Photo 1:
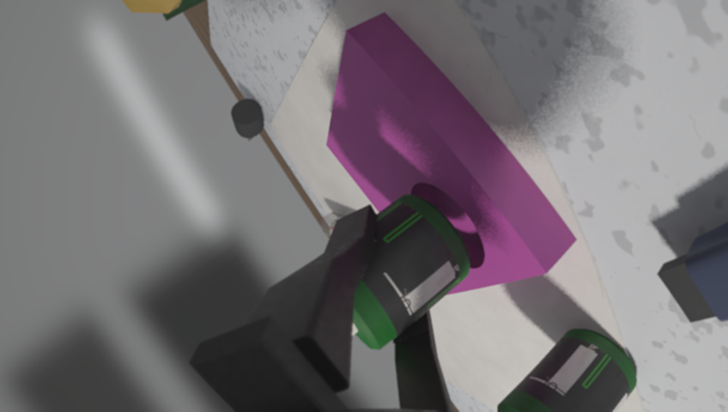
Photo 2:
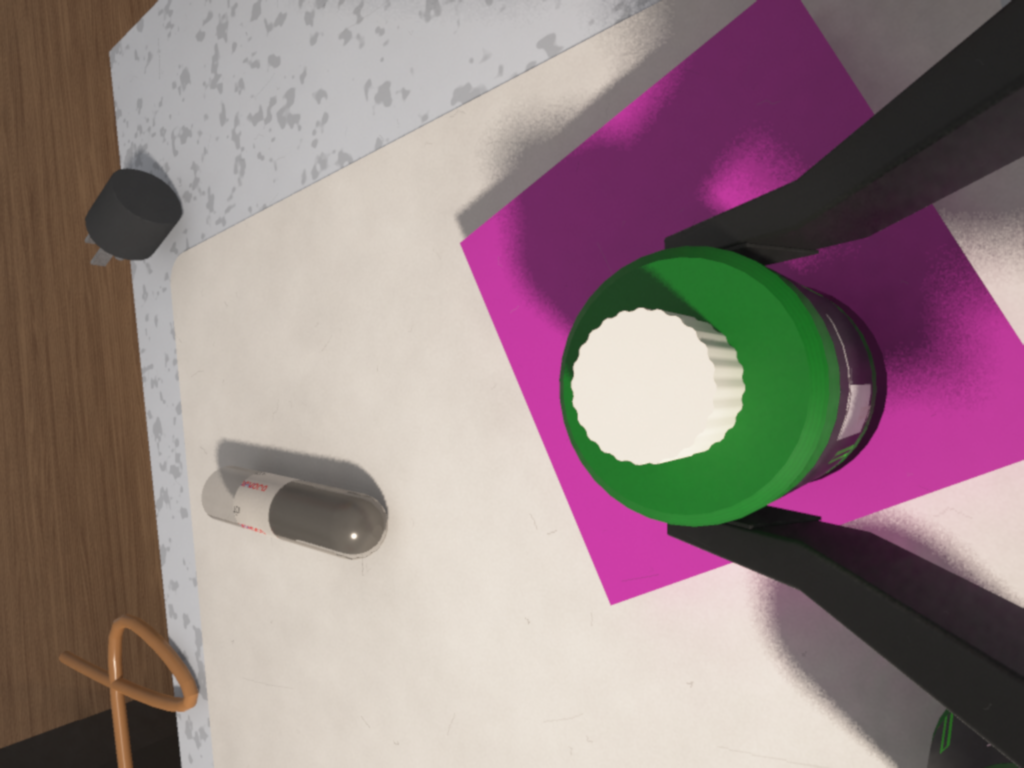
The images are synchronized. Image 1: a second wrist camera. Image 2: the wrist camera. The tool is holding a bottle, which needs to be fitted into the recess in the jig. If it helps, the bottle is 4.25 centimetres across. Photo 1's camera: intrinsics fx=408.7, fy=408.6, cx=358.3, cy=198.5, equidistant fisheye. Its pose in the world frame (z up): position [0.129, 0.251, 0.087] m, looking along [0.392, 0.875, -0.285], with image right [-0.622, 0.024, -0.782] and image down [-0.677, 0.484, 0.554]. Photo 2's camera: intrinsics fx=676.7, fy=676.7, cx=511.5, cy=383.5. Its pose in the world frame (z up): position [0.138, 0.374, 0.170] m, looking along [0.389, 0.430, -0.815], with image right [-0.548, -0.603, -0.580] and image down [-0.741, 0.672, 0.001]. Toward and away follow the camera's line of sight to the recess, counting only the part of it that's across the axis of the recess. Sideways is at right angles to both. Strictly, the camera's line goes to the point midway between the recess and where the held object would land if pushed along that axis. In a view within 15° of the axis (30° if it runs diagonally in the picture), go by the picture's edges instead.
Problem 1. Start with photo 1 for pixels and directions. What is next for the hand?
It's lined up and straight, so push it straight in.
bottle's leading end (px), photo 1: (435,234)
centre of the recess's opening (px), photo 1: (445,227)
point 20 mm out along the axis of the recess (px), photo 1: (409,256)
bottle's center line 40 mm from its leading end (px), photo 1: (359,295)
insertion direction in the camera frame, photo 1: [0.78, -0.55, 0.28]
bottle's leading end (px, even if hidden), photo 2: (763,385)
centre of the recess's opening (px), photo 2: (772,385)
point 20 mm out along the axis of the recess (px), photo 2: (744,385)
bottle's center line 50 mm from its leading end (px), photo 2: (670,386)
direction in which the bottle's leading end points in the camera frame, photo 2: [0.58, 0.00, 0.81]
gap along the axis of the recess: 0.6 cm
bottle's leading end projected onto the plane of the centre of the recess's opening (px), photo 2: (770,385)
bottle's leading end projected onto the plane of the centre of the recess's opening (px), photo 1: (445,227)
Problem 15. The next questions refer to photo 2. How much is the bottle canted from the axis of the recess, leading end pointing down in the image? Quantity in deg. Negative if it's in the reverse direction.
0
